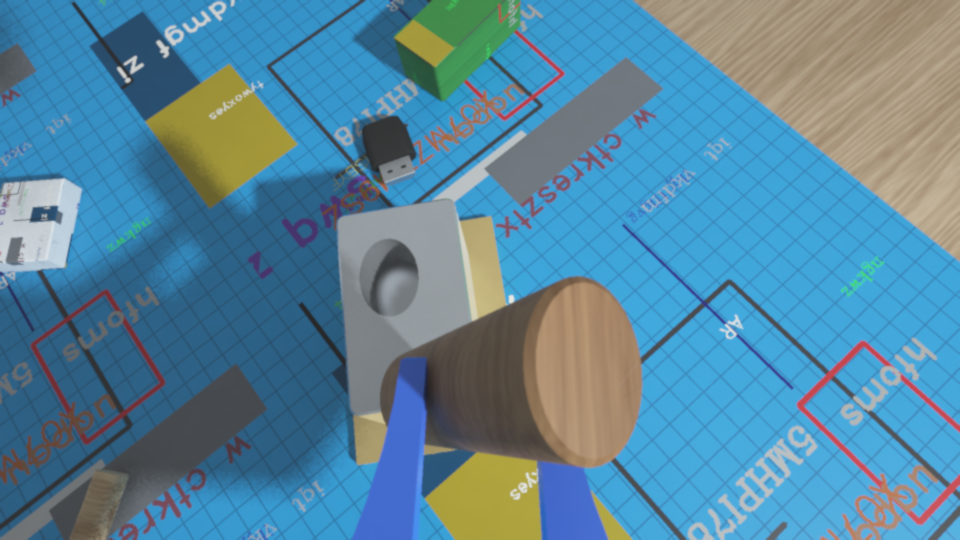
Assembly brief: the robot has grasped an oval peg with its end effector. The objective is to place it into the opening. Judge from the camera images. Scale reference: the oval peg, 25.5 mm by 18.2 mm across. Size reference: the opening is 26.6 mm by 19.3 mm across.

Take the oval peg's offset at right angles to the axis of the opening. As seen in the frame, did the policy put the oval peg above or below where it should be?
Below
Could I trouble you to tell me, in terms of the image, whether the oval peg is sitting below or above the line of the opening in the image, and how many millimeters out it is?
Below, 38.5 mm
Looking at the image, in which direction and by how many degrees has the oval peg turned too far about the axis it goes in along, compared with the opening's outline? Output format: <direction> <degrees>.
clockwise 8
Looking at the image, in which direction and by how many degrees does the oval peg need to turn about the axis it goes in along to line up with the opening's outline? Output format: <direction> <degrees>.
counterclockwise 8
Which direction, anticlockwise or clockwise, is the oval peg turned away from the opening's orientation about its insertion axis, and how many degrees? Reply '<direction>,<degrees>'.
clockwise,8
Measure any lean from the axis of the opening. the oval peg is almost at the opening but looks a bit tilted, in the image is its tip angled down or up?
its tip is angled up.
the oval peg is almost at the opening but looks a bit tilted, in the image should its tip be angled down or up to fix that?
its tip should be angled down.
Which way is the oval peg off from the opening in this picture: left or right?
right
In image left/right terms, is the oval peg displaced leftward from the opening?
No
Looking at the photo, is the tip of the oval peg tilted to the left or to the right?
To the left.
